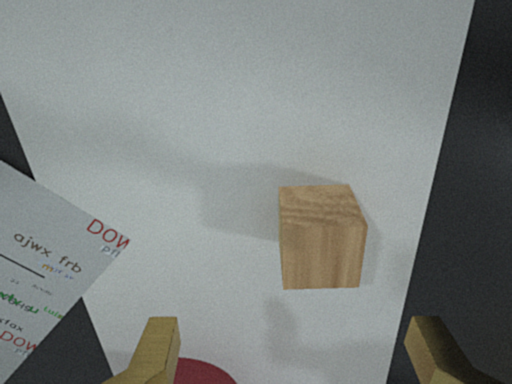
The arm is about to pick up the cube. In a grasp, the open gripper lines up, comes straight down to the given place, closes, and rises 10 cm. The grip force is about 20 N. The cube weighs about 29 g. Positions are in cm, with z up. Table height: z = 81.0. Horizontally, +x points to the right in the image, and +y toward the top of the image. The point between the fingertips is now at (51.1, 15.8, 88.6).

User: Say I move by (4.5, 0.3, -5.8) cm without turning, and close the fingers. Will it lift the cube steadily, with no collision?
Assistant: No

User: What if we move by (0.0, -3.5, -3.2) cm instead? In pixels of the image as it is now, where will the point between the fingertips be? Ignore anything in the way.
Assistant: (283, 324)

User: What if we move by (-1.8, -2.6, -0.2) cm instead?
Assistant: (244, 370)
